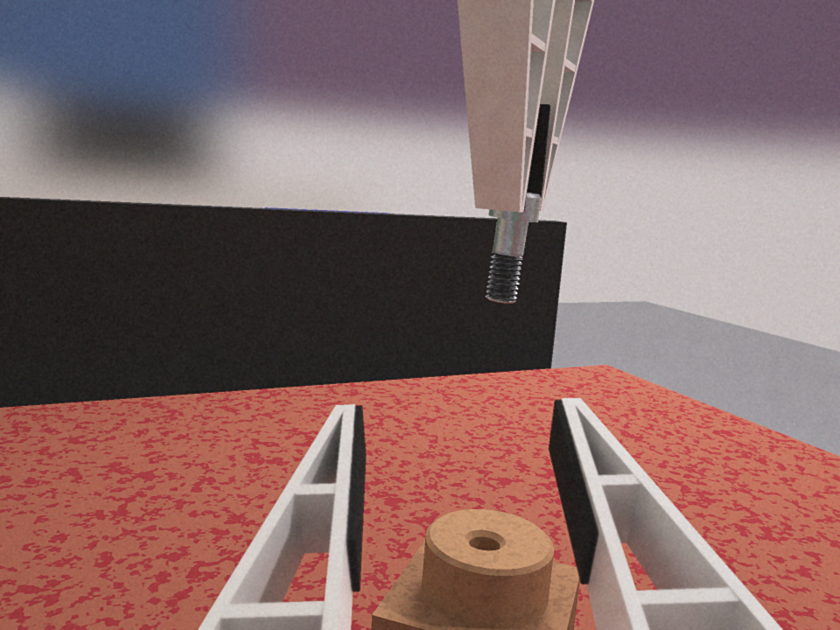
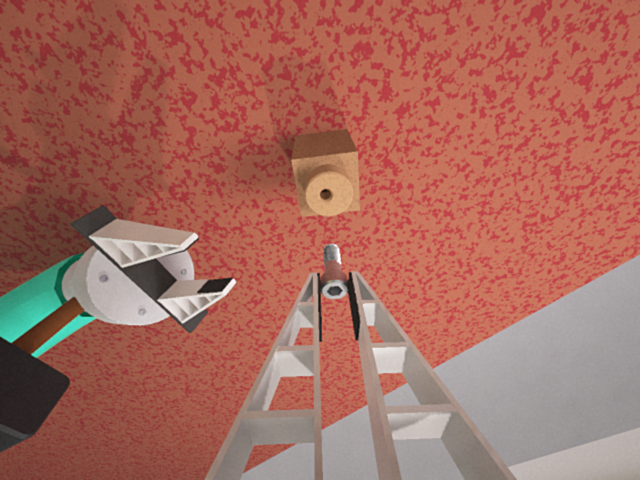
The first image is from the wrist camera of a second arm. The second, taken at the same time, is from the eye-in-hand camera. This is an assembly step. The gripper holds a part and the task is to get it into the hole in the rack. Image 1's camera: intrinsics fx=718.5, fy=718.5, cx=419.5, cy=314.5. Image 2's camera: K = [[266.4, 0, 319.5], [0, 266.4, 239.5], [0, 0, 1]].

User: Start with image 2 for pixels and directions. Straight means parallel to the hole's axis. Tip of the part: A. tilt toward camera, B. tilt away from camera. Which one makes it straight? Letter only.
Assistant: B

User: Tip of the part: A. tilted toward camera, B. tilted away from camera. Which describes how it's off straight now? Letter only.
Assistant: A
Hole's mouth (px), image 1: [484, 540]
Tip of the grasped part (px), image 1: [500, 299]
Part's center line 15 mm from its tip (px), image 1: [509, 241]
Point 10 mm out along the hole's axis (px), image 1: [488, 506]
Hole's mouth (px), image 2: [325, 195]
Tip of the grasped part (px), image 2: [330, 249]
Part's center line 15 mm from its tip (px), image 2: [332, 270]
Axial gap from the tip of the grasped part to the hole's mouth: 66.4 mm
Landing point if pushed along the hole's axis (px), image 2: [325, 192]
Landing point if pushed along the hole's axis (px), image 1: [478, 538]

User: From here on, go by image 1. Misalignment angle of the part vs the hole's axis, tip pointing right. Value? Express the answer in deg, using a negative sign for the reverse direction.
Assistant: -3

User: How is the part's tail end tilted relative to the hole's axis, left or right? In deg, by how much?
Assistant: 3° right
